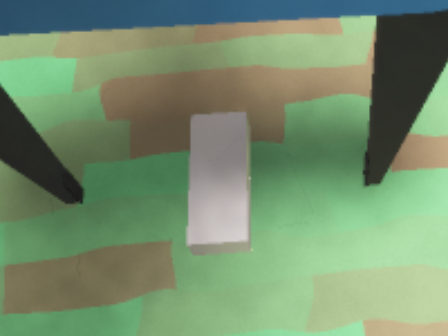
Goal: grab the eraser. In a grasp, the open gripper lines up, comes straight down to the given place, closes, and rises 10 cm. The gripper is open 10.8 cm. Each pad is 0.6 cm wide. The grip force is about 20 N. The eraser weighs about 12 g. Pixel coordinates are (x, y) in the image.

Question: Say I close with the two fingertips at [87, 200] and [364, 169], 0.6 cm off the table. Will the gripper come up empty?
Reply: No
